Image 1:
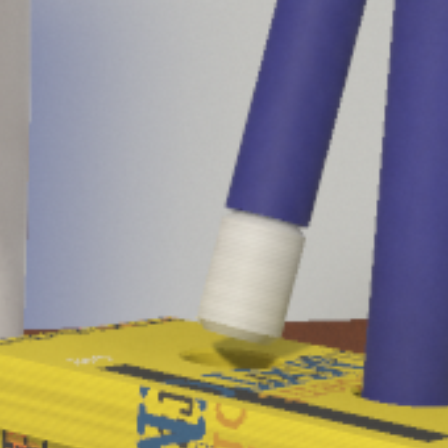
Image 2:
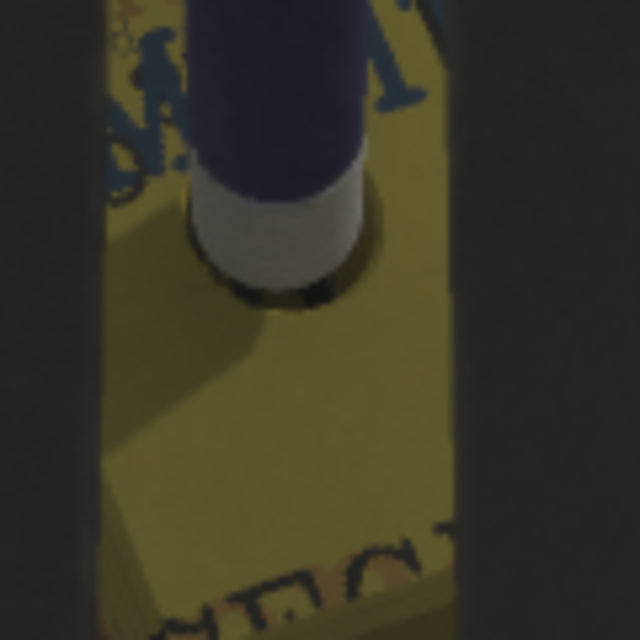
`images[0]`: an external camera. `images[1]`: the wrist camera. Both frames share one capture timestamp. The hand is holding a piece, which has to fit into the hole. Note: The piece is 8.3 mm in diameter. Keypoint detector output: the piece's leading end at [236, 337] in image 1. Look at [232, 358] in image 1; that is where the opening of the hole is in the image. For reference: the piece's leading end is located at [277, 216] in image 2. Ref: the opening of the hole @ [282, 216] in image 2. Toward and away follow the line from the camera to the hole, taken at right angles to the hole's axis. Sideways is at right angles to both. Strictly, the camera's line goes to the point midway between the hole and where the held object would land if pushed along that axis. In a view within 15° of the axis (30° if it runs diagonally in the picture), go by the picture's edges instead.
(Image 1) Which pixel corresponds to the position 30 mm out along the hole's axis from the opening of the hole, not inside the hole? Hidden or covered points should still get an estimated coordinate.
[254, 41]
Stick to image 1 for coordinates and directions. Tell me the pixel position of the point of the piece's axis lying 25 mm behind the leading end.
[300, 83]
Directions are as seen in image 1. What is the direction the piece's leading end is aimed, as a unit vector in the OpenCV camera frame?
[-0.25, 0.97, 0.07]
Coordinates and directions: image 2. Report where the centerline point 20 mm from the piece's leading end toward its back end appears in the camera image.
[277, 48]
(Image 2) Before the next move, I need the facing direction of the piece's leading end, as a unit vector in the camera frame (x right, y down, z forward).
[0.00, 0.54, 0.84]
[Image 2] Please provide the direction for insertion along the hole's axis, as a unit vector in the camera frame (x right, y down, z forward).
[-0.23, 0.56, 0.80]
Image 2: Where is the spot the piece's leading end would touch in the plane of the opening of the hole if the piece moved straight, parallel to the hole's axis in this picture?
[268, 231]
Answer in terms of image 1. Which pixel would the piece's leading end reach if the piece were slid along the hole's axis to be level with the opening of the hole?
[234, 356]
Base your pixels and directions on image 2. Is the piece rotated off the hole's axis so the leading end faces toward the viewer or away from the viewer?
away
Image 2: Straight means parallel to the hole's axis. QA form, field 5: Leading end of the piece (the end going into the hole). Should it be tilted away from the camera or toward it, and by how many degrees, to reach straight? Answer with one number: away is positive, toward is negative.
-8.1°
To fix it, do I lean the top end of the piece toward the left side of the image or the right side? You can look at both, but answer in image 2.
Right side
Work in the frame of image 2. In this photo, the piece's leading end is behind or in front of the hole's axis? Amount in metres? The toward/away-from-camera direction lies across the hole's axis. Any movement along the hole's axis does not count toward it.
in front, 0.0011 m
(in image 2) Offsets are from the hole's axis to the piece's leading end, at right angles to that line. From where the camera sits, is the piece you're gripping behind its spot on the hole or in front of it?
In front
